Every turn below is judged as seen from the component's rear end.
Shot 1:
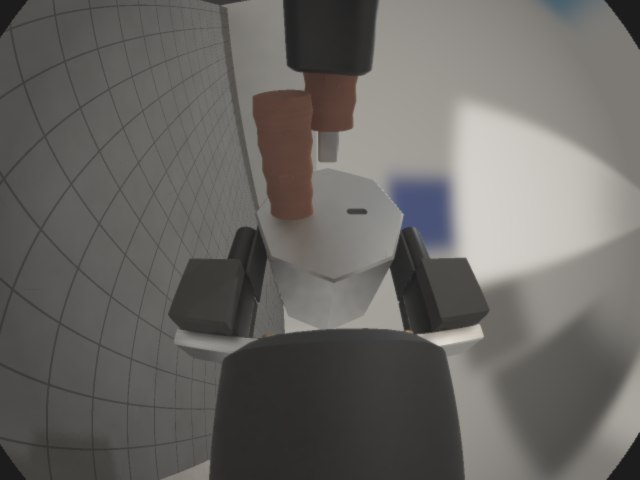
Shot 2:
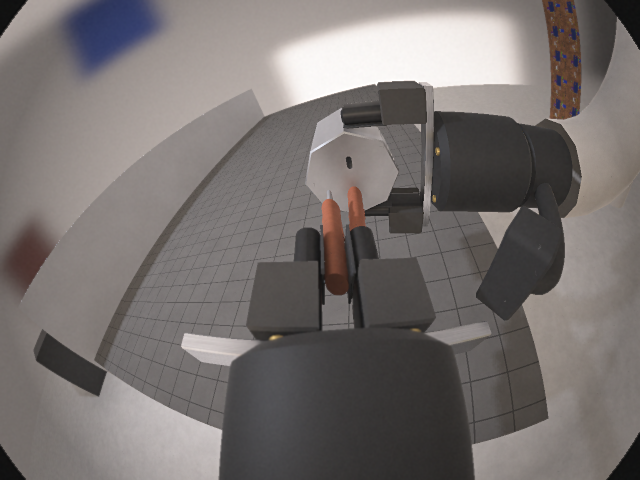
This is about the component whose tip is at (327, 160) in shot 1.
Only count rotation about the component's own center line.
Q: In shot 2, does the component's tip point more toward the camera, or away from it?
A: away
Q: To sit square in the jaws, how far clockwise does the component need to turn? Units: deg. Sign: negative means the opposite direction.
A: 13
